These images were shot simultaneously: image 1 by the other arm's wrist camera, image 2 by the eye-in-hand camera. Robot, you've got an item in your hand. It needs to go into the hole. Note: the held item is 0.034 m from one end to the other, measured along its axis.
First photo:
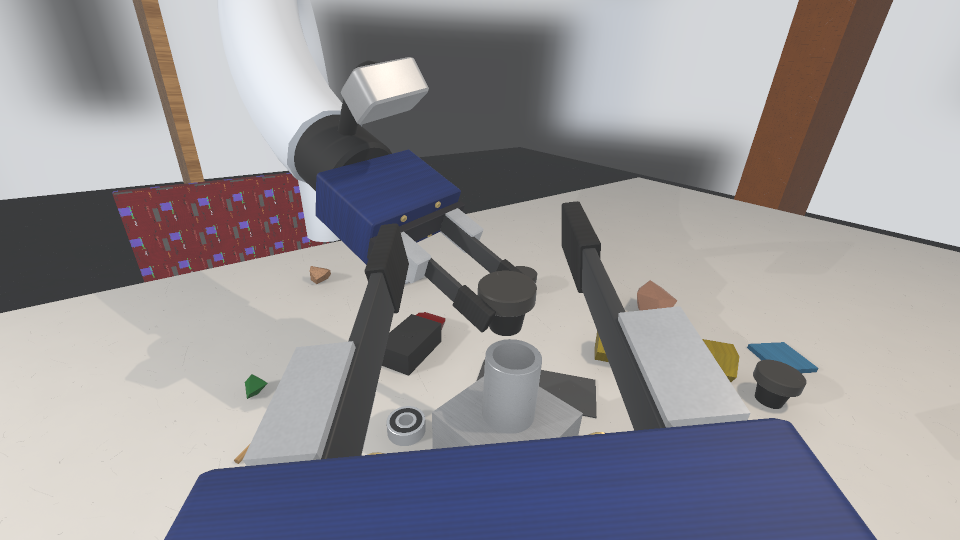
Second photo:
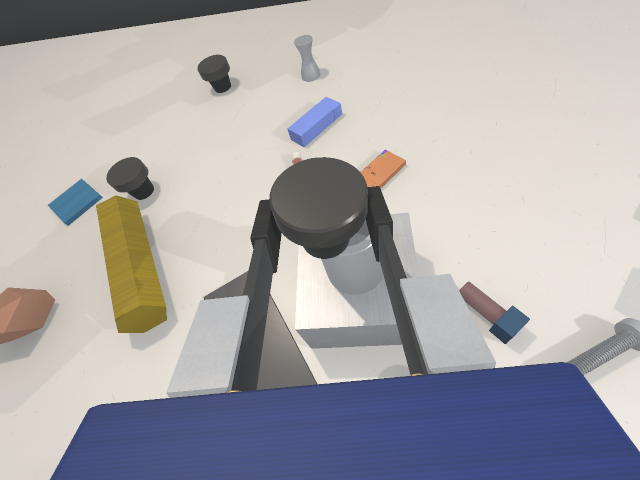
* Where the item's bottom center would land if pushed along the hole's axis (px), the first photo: (504, 340)
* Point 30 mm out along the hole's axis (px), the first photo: (517, 318)
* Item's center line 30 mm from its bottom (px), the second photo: (318, 197)
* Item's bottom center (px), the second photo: (325, 238)
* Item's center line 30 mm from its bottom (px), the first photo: (507, 289)
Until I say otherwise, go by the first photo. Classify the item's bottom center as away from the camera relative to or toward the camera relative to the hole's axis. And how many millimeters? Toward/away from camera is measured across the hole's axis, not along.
Away, 16.6 mm
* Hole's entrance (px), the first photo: (513, 355)
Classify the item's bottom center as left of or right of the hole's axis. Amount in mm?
Left, 7.6 mm
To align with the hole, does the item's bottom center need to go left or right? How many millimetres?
Right, 7.6 mm
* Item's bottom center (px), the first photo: (505, 325)
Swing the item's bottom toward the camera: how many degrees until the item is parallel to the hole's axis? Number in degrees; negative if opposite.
5
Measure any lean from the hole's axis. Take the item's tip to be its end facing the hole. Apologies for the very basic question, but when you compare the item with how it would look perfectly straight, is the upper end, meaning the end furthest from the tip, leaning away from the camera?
No
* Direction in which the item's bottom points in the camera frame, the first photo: [0.00, 0.86, 0.51]
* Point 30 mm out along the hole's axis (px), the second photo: (338, 186)
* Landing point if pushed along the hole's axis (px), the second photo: (329, 250)
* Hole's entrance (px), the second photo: (346, 223)
